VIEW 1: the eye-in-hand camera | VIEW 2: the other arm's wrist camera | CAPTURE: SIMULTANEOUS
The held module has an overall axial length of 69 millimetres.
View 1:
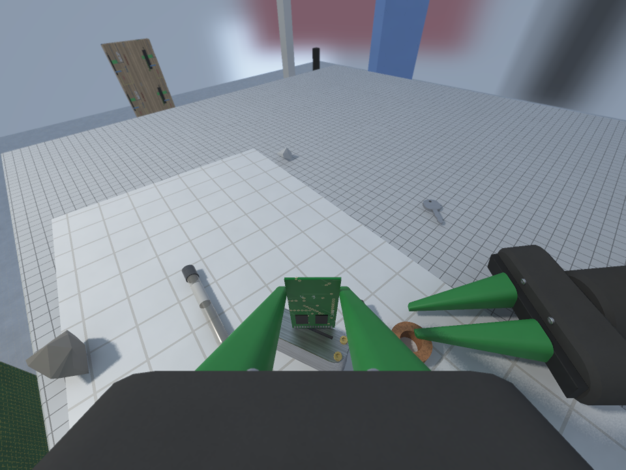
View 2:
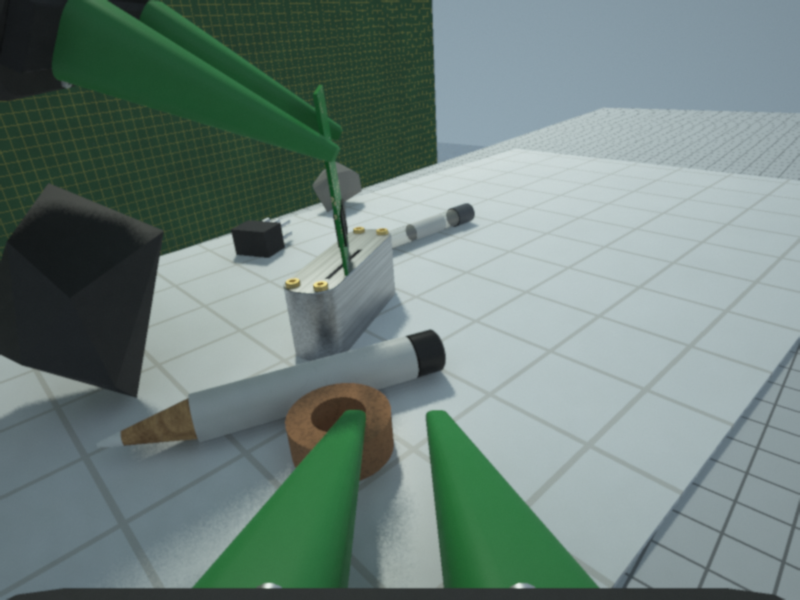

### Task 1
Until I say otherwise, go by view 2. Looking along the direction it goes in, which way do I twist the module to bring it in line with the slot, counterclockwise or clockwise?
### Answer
Twist it 25° clockwise.

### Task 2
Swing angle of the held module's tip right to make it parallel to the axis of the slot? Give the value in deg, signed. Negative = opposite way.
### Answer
-3

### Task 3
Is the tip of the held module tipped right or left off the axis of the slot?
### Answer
Right
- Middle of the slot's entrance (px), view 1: (312, 329)
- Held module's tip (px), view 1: (313, 326)
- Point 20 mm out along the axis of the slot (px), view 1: (311, 317)
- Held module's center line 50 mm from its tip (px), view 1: (313, 294)
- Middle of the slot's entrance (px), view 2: (344, 263)
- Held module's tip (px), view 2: (347, 260)
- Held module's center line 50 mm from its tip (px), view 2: (326, 141)
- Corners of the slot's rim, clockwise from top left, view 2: (324, 278), (358, 249), (362, 249), (329, 279)
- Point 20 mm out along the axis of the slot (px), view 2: (339, 218)
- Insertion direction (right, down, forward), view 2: [0.07, 0.89, 0.45]
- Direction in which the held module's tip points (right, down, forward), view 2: [0.11, 0.88, 0.46]
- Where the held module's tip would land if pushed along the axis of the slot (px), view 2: (347, 263)
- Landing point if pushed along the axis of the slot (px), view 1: (313, 327)

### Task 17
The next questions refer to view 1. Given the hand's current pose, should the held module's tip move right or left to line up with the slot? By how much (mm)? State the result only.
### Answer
Left, 0.8 mm
